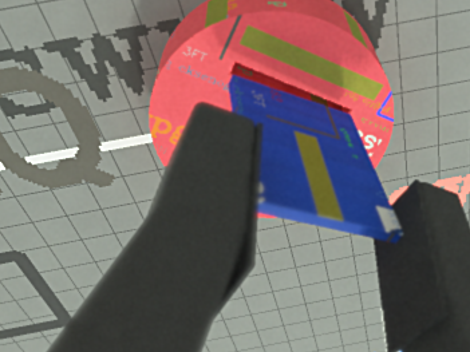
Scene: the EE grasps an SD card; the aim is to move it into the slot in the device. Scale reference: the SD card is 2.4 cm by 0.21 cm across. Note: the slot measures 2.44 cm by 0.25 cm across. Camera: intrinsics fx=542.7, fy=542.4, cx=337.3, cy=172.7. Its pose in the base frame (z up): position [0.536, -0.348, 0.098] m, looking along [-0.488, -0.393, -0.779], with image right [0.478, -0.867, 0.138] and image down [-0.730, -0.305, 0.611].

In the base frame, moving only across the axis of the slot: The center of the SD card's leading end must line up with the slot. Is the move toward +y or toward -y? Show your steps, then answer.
Move to the right ≈ 0.2 mm, along [0.55, -0.84, 0.00]
Move away from the viewer ≈ 1.4 mm, along [-0.84, -0.55, 0.00]
y: 0.2 × -0.84 + 1.4 × -0.55 = -0.9 mm
Final answer: -y

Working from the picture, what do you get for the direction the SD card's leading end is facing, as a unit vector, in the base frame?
[0.00, 0.10, -0.99]

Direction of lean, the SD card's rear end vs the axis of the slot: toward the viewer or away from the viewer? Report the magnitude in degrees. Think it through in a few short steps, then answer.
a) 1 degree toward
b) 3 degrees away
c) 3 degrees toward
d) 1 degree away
Leading end at [292, 99]
30 mm back along its center line: [327, 213]
If it were straight, that would be at [308, 208]
The difference has a component of 8.3 px away from the viewer
At about 5.29 px/mm, that's 8.3 / 5.29 = 1.6 mm
Its rear end leans asin(1.6 / 30) = 3° that way, so its leading end points toward the viewer
Final answer: b

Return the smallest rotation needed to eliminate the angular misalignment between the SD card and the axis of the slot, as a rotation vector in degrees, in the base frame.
[-6, 0, 0]

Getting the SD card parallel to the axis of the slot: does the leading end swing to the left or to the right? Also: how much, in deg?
5 degrees right

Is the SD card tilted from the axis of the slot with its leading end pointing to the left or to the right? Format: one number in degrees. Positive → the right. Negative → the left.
-5

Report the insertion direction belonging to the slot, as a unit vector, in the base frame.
[0.00, 0.00, -1.00]

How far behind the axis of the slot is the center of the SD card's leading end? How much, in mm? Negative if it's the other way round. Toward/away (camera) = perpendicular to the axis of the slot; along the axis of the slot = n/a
-1.4

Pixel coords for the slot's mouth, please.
[292, 92]

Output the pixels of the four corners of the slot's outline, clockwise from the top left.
[235, 62], [350, 109], [344, 119], [229, 73]

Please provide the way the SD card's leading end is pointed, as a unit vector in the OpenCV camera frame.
[-0.23, -0.64, 0.74]

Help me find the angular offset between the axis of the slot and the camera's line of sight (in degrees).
30

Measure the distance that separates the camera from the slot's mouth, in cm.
10.5 cm

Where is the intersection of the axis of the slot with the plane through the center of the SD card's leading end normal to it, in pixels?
[294, 106]

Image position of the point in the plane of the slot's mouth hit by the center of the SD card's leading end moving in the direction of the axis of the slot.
[290, 86]
